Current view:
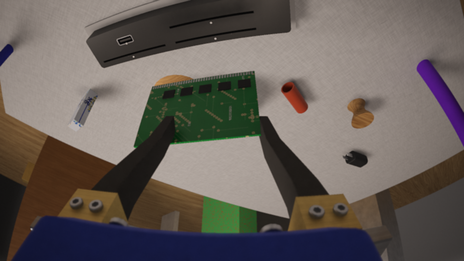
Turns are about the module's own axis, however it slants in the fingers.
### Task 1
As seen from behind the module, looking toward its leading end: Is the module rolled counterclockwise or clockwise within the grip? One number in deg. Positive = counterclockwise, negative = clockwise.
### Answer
+10
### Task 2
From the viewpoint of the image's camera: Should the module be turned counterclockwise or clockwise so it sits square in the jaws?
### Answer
Clockwise
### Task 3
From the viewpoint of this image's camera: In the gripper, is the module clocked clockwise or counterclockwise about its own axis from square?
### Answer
Counterclockwise
